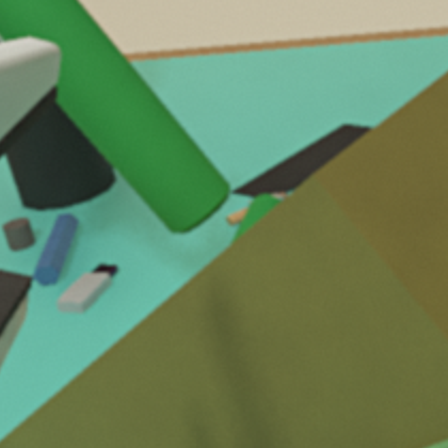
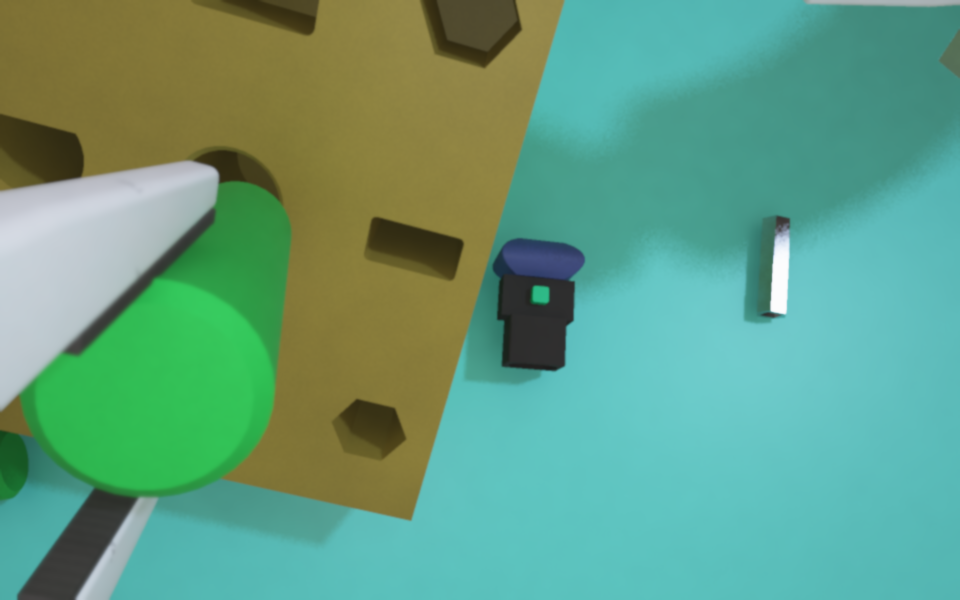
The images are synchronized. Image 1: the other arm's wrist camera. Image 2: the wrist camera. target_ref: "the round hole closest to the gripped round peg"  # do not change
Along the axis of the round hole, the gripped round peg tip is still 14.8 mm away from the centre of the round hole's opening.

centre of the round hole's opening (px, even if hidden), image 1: [250, 236]
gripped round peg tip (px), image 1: [204, 213]
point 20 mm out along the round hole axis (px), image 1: [211, 188]
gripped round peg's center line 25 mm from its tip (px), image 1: [153, 152]
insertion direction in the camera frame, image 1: [0.63, 0.77, 0.00]
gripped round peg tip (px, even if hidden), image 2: [239, 231]
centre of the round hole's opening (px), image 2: [228, 201]
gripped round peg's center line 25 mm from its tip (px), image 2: [228, 251]
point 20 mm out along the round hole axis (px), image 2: [197, 226]
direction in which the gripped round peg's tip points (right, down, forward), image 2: [-0.24, -0.25, 0.94]
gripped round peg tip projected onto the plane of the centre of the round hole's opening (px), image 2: [259, 212]
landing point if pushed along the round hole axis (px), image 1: [234, 249]
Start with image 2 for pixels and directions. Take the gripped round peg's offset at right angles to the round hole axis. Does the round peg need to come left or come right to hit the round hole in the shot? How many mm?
Left, 7.4 mm
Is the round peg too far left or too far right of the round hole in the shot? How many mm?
Right, 7.4 mm
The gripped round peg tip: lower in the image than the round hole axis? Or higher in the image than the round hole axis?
lower
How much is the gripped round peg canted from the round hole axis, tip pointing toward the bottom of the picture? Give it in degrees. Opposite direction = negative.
+9
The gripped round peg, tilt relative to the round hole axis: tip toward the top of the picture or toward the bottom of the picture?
down
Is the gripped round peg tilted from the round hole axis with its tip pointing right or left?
left
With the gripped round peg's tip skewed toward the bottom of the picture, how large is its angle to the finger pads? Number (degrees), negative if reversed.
+13
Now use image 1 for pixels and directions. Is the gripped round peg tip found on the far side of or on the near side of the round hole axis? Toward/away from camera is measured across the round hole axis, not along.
near side
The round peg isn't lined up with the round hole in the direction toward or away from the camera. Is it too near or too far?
Too near
